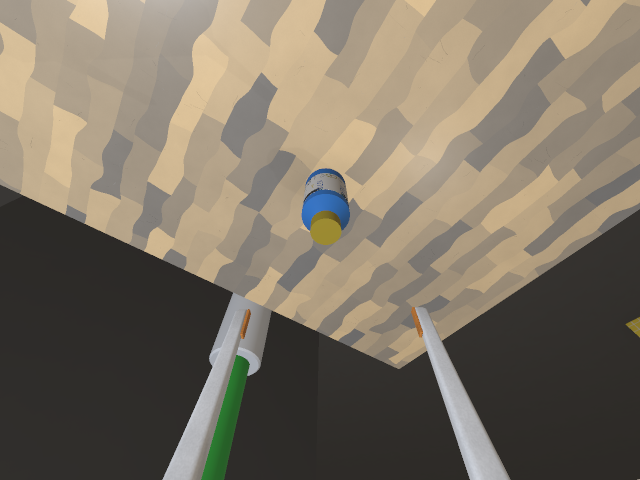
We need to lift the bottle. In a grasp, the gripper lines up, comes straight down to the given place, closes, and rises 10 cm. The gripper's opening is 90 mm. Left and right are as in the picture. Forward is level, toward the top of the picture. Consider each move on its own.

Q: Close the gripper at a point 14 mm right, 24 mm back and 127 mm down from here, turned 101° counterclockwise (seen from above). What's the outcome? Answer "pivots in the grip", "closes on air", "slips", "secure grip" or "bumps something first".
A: slips

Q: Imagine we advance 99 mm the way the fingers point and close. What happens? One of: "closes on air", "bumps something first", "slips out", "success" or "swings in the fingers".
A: closes on air

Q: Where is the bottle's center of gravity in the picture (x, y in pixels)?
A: (325, 203)
